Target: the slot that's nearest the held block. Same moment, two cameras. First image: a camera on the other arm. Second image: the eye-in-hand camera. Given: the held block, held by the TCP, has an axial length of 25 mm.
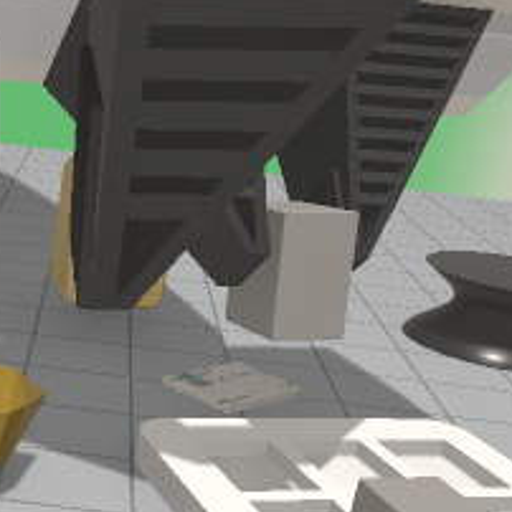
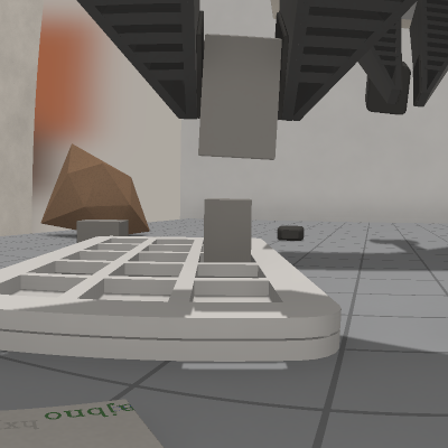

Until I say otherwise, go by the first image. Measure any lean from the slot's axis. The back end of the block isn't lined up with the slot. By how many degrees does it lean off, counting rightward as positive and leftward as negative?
-6°
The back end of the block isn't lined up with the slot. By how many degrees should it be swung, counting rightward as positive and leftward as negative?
+6°
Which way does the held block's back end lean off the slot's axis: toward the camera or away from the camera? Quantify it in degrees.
5° away
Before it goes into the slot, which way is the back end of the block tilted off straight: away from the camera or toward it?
The back end is tilted 5° away from the camera.
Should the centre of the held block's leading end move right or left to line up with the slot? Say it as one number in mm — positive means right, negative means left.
+0.3
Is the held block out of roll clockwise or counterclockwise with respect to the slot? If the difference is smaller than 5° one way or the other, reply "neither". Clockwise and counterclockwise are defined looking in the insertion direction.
neither
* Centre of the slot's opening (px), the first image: [255, 464]
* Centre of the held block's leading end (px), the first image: [281, 329]
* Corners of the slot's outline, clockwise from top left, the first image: [192, 440], [268, 440], [322, 490], [239, 491]
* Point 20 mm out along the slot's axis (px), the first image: [273, 378]
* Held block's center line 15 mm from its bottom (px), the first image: [289, 256]
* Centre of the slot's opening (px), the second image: [233, 290]
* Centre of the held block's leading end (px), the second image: [234, 155]
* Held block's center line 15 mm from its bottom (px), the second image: [238, 88]
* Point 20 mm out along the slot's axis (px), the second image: [234, 202]
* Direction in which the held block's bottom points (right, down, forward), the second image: [-0.06, 0.99, 0.13]
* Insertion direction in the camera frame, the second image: [-0.01, 1.00, 0.01]
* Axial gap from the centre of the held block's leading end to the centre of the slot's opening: 30.4 mm
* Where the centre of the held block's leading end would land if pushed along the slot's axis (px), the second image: [233, 291]
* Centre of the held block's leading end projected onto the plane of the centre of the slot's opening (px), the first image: [253, 462]
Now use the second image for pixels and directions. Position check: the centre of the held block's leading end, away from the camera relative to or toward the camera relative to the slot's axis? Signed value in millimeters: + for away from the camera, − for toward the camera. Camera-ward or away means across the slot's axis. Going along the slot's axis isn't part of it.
-0.9
